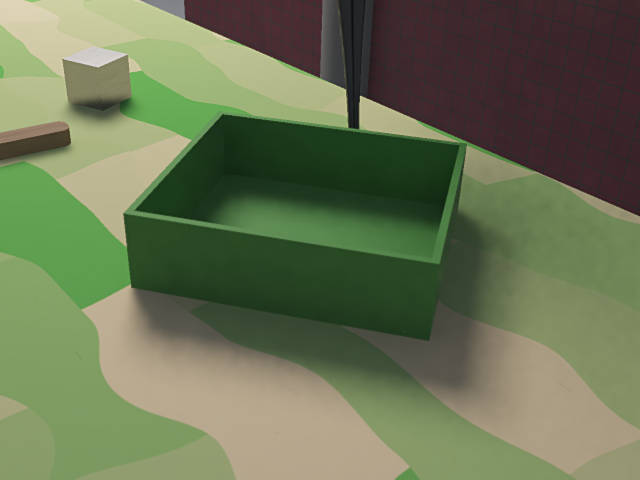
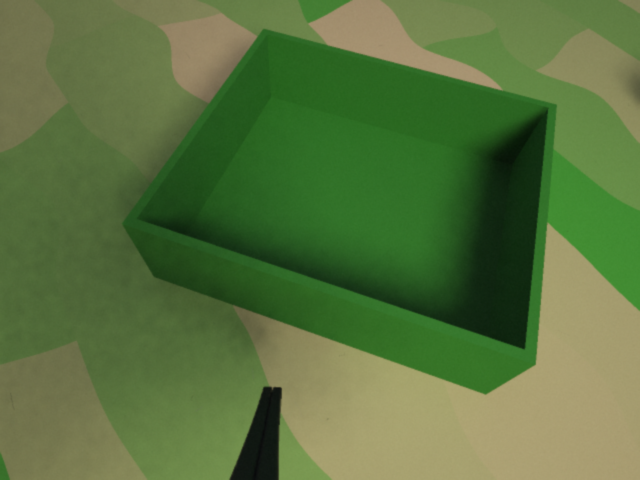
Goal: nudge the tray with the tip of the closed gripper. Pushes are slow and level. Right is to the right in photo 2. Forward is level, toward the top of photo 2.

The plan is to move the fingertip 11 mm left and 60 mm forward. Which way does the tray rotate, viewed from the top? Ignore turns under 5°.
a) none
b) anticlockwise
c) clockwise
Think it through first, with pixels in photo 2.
The push goes from (272, 393) to (256, 250).
In photo 2, it goes mostly up.
The center of mass is at (358, 198). Projected to the push's height, it's at (360, 186).
The push's line passes left of the center of mass.
Pushing up, left of the center of mass, turns it clockwise.
Answer: c
